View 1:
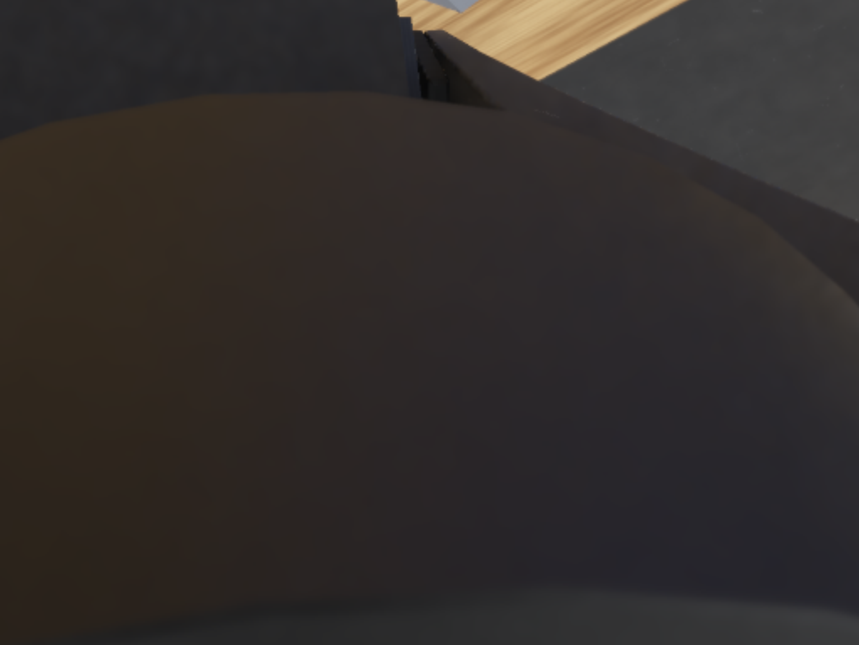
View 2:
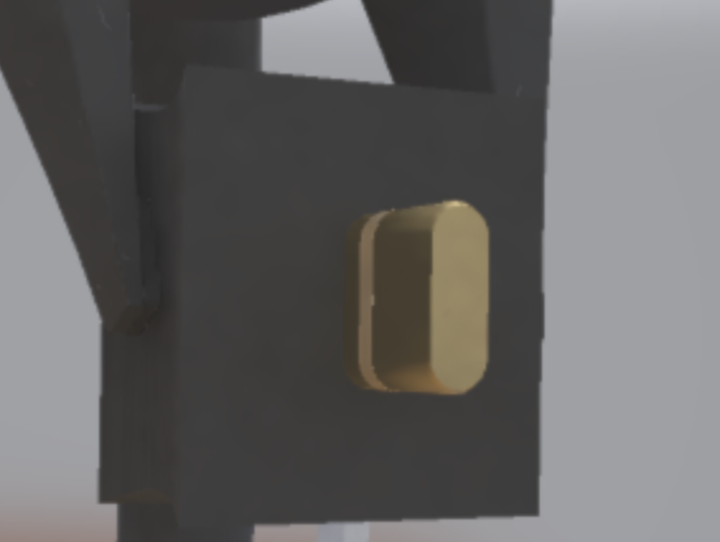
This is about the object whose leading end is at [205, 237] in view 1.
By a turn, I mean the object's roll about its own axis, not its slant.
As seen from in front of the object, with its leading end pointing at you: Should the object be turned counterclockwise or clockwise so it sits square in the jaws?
Clockwise

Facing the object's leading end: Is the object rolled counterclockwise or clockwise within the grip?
Counterclockwise

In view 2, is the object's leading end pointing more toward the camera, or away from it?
Toward
